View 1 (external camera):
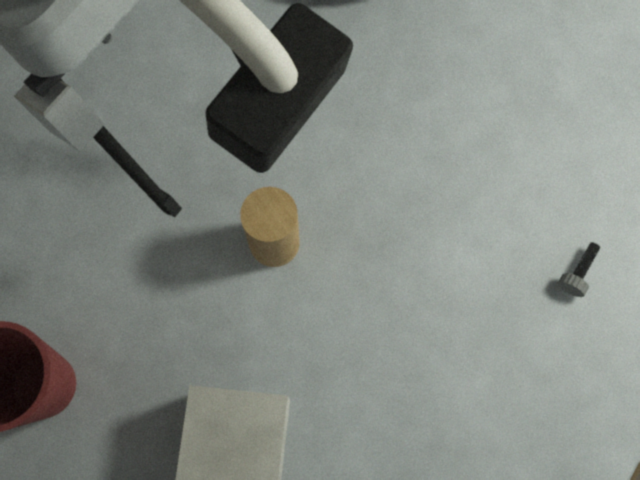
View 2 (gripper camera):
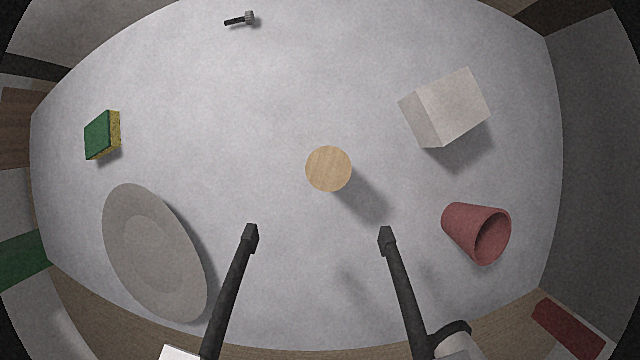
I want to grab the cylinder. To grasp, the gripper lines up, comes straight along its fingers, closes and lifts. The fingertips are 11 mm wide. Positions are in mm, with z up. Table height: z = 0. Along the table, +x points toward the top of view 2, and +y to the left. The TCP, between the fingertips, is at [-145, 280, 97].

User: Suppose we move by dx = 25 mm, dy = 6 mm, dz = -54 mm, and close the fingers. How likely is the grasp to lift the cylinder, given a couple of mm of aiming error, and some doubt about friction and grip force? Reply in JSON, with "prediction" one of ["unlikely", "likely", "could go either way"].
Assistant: {"prediction": "could go either way"}

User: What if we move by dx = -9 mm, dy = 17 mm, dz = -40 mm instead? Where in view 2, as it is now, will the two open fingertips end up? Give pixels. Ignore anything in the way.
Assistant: [252, 223] and [345, 226]

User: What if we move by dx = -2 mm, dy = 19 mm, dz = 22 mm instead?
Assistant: [219, 244] and [355, 251]

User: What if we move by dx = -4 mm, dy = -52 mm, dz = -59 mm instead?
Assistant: [333, 213] and [413, 212]

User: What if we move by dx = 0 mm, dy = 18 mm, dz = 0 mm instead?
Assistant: [233, 229] and [351, 234]
